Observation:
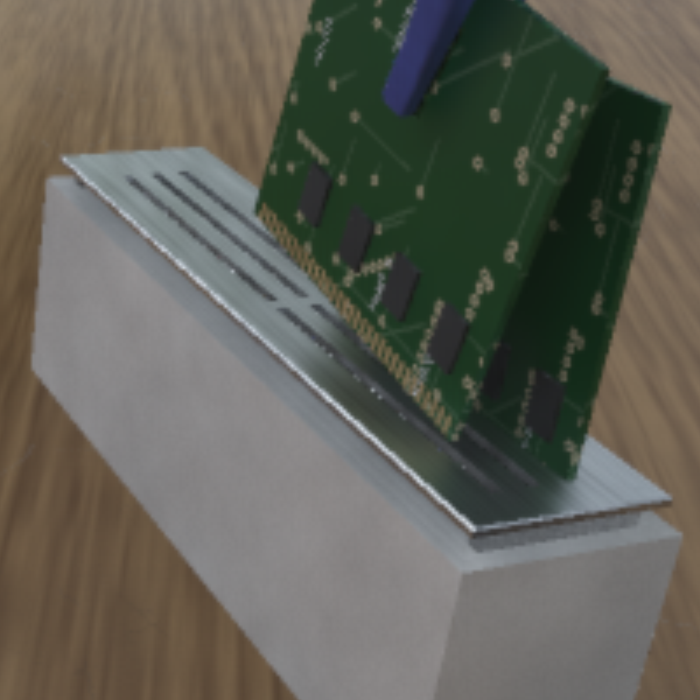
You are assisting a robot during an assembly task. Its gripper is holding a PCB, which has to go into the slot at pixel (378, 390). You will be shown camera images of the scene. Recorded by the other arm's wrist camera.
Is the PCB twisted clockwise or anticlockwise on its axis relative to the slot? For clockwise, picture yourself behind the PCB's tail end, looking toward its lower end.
anticlockwise
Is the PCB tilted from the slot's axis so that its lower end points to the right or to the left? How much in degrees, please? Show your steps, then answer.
Lower end at (346, 318)
30 mm back along its center line: (396, 169)
If it were straight, that would be at (376, 153)
The difference has a component of 23.6 px to the right
At about 6.26 px/mm, that's 23.6 / 6.26 = 3.8 mm
Its tail end leans asin(3.8 / 30) = 7° that way, so its lower end points to the left
=> 7 deg left
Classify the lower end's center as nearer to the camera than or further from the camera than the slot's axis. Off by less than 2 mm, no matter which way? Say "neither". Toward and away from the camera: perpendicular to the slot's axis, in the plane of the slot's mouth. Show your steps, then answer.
Lower end at (346, 318), slot at (378, 390)
Gap along the axis ≈ 7.9 mm
Pushed straight in, it lands at (339, 359)
Its miss has a component of 24.4 px further from the camera
Scale that way ≈ 2.51 px/mm
Offset = 24.4 / 2.51 = 9.7 mm
=> further
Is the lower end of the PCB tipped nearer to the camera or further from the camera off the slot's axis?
further
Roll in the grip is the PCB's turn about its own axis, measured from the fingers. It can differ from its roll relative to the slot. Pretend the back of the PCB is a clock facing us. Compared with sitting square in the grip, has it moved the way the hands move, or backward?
It has moved the way the hands move, 8°.
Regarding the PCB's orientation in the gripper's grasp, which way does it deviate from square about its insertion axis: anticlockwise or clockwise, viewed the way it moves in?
Clockwise
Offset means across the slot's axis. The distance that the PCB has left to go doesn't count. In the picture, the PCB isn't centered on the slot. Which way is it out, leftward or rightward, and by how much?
Leftward, 7.4 mm
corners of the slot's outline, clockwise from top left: (277, 309), (288, 308), (501, 488), (488, 490)
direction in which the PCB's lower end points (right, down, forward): [-0.14, 0.78, 0.61]
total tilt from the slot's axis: 12 deg
